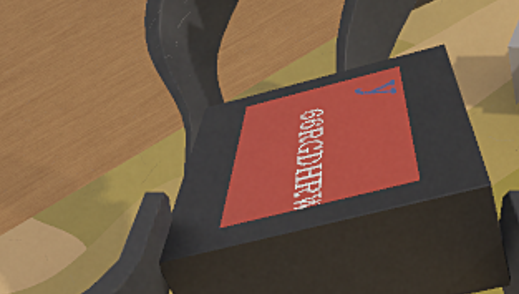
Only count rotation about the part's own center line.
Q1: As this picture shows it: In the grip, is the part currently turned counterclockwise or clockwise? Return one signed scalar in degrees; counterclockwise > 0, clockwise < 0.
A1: 16

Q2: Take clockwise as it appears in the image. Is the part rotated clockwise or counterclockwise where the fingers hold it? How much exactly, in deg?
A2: Counterclockwise, 16 degrees

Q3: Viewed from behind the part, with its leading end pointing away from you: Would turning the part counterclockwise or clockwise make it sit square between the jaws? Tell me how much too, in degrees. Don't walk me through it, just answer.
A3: Clockwise, 16 degrees

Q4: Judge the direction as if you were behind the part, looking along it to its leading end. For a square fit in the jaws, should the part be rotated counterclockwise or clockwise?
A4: Clockwise
